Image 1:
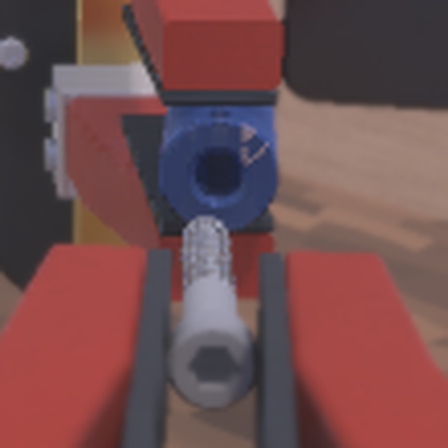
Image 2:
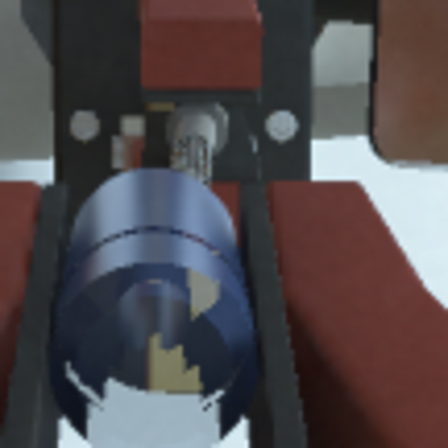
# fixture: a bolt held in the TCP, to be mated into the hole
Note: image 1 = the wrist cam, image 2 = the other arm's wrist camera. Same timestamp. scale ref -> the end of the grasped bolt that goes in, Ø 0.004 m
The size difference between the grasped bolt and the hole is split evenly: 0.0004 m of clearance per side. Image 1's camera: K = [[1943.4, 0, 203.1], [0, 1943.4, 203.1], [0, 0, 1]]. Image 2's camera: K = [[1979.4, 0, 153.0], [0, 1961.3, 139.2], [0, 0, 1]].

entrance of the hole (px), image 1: (218, 177)
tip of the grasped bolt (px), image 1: (205, 239)
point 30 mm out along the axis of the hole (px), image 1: (215, 281)
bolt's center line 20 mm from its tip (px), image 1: (209, 311)
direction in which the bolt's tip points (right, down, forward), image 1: [-0.01, -0.25, 0.97]
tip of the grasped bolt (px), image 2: (184, 191)
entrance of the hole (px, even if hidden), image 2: (153, 247)
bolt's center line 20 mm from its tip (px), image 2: (193, 148)
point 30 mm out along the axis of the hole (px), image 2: (153, 175)
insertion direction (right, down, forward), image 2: [0.00, 0.15, -0.99]
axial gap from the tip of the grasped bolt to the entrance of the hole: 27.2 mm
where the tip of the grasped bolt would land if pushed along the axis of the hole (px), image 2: (190, 260)
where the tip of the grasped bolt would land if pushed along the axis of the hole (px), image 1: (209, 150)
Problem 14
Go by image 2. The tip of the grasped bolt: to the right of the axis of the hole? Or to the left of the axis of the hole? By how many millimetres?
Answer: right, 2.7 mm
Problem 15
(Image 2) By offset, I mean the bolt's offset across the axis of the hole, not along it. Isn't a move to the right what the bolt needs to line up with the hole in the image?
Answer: No
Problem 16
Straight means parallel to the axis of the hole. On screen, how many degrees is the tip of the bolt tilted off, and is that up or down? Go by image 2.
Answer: 2°, down
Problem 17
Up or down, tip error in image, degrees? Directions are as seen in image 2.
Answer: Down 2°
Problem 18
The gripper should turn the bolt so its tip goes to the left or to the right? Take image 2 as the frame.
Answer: So the tip goes to the right.
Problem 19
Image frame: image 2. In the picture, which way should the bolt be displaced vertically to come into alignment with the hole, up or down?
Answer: Up
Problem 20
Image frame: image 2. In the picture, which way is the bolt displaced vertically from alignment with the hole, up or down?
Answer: Down
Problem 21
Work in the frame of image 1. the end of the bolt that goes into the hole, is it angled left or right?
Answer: left
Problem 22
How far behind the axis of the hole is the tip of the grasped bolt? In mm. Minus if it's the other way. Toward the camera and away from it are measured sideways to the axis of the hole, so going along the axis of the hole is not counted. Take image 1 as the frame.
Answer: -2.7
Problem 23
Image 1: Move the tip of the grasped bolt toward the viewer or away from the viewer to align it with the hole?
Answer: away
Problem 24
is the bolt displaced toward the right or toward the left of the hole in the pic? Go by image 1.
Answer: toward the left
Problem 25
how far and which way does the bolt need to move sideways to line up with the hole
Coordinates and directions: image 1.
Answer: 1.0 mm right
